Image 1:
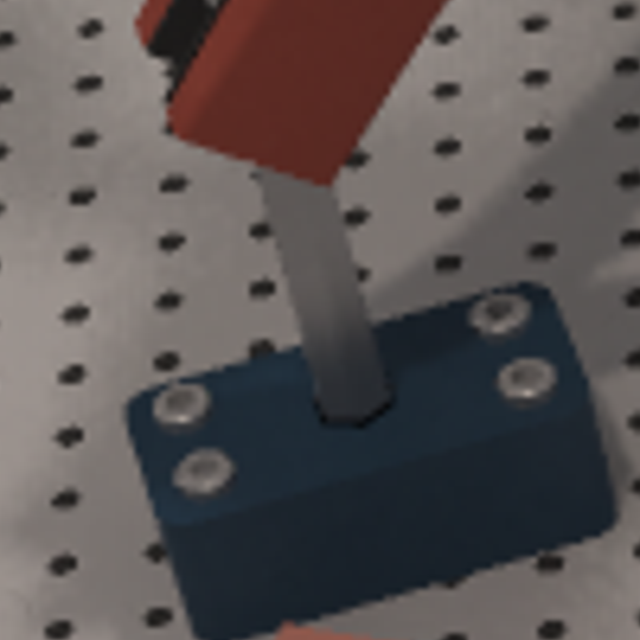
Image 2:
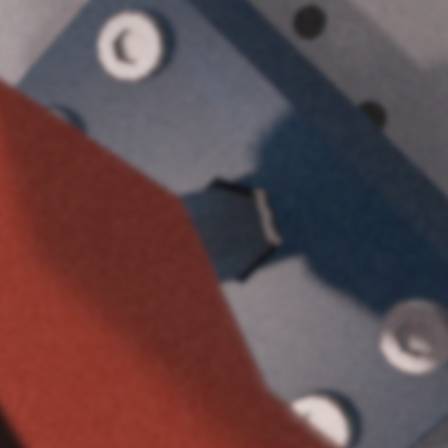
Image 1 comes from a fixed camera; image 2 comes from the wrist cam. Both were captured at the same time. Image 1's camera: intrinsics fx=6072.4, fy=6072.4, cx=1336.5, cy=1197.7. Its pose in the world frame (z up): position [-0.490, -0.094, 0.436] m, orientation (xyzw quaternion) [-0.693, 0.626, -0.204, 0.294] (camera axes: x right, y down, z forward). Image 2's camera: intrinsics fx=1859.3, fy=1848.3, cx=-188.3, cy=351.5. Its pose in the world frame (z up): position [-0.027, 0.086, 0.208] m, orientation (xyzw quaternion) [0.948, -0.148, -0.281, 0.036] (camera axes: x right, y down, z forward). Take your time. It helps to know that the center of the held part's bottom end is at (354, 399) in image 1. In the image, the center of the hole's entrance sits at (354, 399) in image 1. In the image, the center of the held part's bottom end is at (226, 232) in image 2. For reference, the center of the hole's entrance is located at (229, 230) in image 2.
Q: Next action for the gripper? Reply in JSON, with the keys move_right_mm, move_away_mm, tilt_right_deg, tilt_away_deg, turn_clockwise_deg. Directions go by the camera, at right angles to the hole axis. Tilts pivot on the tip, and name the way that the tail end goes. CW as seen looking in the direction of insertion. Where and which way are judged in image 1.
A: {"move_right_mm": 0.0, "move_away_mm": 0.2, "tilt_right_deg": 0, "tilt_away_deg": 0, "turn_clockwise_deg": 0}
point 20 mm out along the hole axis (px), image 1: (309, 232)
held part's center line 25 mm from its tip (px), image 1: (297, 189)
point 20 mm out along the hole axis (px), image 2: (131, 258)
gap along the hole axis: 0.2 mm
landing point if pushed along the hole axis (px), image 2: (227, 232)
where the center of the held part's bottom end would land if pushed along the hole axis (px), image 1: (354, 401)
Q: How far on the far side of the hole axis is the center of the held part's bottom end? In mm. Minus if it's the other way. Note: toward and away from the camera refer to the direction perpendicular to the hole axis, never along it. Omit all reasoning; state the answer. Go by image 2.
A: 0.2
